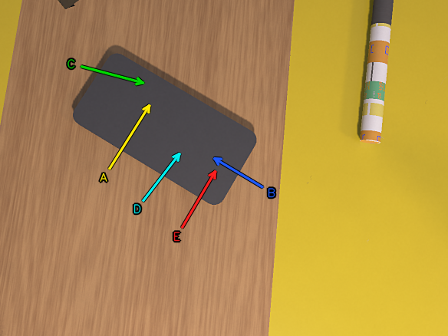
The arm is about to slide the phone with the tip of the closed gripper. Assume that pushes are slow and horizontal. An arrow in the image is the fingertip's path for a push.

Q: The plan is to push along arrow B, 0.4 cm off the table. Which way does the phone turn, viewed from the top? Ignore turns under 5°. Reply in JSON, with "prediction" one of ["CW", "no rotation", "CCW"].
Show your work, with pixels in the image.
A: The push goes from (262, 187) to (214, 158).
In the image, it goes mostly left.
The center of mass is at (164, 127).
The push's line passes through the center of mass.
Pushing left, through the center of mass, slides it with almost no turn.
Answer: {"prediction": "no rotation"}
